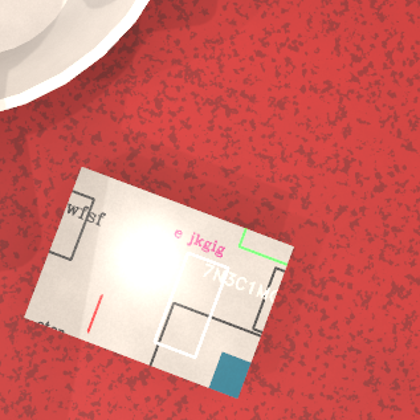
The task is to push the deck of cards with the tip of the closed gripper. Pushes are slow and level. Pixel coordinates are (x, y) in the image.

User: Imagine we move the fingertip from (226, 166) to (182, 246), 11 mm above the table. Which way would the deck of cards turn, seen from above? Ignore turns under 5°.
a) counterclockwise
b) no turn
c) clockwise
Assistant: b
